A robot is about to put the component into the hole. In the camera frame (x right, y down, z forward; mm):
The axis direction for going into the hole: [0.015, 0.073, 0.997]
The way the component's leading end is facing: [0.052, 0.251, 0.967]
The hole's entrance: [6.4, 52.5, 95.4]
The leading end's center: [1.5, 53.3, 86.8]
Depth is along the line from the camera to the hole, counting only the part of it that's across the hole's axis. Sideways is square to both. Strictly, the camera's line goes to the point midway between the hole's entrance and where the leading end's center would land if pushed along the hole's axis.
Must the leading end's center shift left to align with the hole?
No

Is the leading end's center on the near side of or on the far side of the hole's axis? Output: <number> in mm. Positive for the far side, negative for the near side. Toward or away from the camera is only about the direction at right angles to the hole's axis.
1.2

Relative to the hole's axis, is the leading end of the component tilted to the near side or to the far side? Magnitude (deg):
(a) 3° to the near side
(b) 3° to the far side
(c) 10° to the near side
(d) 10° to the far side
d

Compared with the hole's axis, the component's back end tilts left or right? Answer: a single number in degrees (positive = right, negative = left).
-2
